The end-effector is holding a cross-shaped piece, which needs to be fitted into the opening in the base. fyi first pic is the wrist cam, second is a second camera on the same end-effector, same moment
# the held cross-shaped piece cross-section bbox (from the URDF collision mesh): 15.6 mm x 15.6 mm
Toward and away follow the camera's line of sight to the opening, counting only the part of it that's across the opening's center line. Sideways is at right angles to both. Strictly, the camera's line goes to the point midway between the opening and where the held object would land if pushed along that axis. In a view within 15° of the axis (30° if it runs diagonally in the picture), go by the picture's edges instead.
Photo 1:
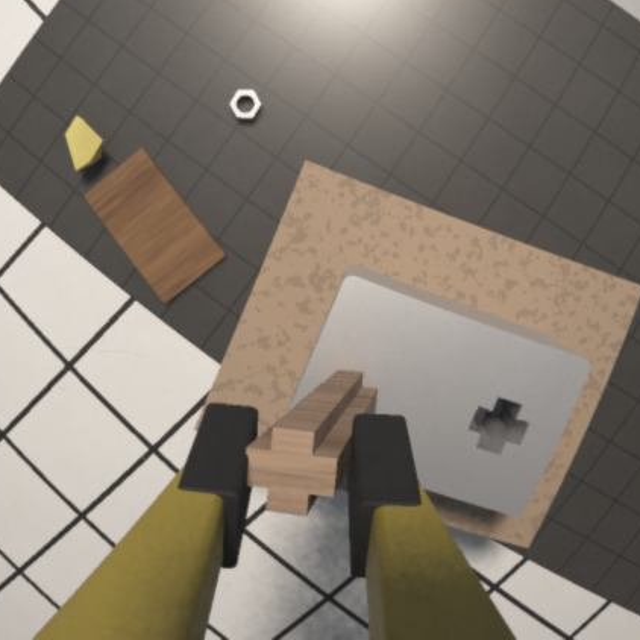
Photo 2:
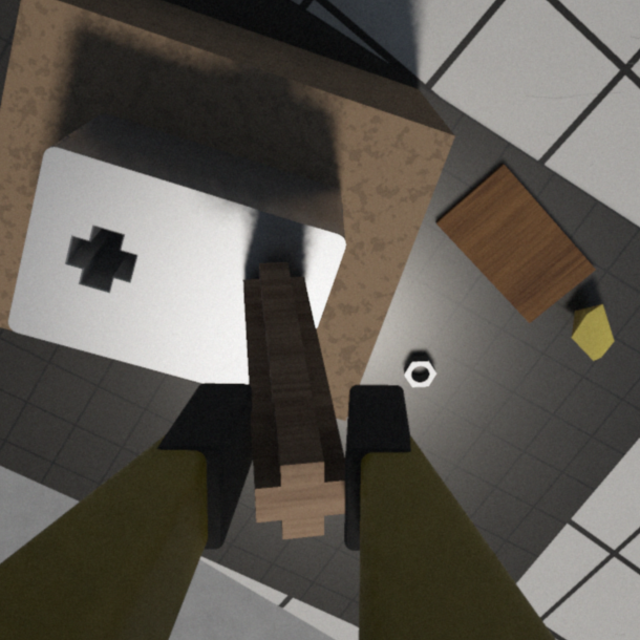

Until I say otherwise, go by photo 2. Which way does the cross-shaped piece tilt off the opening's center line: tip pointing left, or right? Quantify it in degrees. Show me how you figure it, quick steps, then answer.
Tip at (274, 290)
50 mm back along its center line: (289, 404)
If it were straight, that would be at (259, 388)
The difference has a component of 35.0 px right
At about 5.05 px/mm, that's 35.0 / 5.05 = 6.9 mm
Its tail end leans asin(6.9 / 50) = 8° that way, so its tip points left
So: Left, 8°
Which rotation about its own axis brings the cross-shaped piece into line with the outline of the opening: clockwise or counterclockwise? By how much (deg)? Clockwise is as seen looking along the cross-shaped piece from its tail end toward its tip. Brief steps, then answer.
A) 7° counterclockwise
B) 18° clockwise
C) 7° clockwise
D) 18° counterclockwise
Across its tip, its midline runs from (243, 292) to (305, 288)
Matched to the opening, that would run from (244, 283) to (303, 297)
So it's rolled about 18° counterclockwise
So: B
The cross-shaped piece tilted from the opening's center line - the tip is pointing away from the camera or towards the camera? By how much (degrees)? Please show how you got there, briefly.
Tip at (274, 290)
50 mm back along its center line: (289, 404)
If it were straight, that would be at (259, 388)
The difference has a component of 4.8 px away from the camera
At about 4.58 px/mm, that's 4.8 / 4.58 = 1.0 mm
Its tail end leans asin(1.0 / 50) = 1° that way, so its tip points towards the camera
So: Towards, 1°
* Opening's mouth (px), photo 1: (499, 426)
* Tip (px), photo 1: (348, 398)
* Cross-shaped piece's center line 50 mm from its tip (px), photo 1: (317, 437)
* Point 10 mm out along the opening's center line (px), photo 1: (506, 437)
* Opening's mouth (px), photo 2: (101, 259)
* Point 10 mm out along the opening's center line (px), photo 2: (90, 274)
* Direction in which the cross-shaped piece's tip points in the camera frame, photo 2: [-0.17, -0.42, 0.89]
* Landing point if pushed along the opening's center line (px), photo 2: (274, 287)
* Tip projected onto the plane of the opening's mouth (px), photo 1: (348, 396)
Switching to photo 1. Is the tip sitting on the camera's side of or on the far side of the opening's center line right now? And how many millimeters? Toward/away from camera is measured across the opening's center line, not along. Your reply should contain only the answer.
Camera's side, 23.1 mm
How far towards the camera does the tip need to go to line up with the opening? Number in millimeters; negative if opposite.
-23.1
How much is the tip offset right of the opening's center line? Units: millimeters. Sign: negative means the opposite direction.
-36.9
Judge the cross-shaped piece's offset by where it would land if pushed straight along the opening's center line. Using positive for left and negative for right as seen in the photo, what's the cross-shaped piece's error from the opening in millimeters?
+36.9 mm
